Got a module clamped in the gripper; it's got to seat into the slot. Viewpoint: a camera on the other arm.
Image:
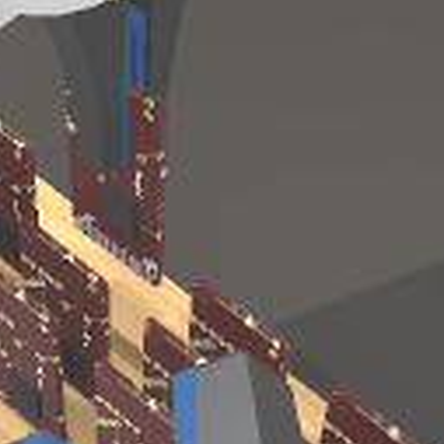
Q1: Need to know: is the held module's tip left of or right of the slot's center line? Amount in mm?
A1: right, 1.1 mm

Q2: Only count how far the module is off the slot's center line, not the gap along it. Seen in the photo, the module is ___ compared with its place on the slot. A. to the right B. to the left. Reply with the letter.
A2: A

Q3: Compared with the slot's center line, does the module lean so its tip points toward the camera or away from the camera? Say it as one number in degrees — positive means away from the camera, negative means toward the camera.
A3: -1

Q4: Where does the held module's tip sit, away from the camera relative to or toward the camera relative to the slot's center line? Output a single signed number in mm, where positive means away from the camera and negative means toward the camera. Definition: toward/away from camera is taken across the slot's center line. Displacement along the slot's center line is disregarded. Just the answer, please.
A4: -0.5

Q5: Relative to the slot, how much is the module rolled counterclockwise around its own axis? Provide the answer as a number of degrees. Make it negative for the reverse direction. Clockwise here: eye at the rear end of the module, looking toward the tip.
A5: 1

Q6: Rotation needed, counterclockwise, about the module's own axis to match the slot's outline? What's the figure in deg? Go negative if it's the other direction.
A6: -1
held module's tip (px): [117, 254]
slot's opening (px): [111, 337]
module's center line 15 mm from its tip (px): [116, 196]
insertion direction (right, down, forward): [0.00, 0.48, 0.88]
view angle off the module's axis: 39°
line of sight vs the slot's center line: 36°
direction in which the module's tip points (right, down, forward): [0.02, 0.49, 0.87]
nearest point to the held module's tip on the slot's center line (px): [110, 252]
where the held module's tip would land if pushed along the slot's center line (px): [117, 339]
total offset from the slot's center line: 1.2 mm
